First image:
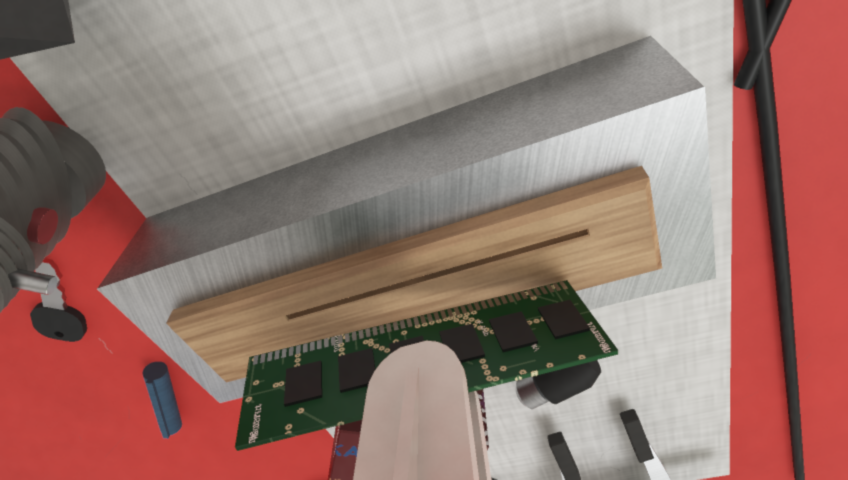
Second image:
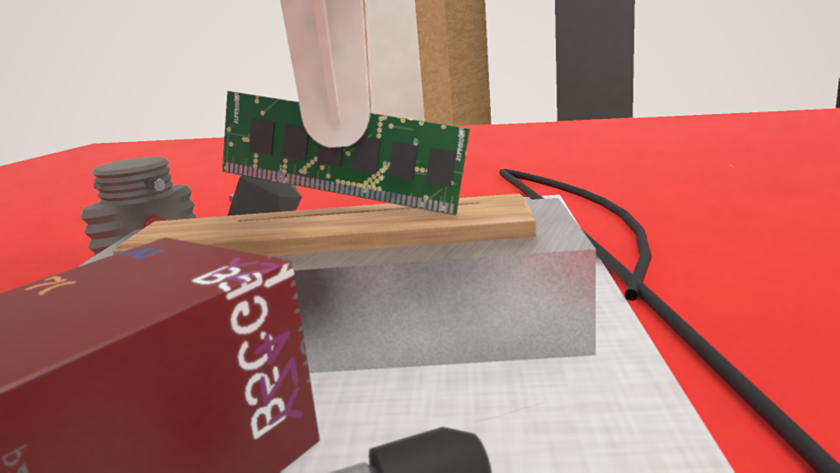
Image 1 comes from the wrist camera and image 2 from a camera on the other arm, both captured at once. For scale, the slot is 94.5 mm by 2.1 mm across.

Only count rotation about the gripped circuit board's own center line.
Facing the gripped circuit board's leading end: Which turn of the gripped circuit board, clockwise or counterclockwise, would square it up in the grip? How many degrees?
clockwise, 13°
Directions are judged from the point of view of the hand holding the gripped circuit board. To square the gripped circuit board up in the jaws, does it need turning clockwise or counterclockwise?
counterclockwise
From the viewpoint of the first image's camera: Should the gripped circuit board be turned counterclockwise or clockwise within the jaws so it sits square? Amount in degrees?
counterclockwise, 13°
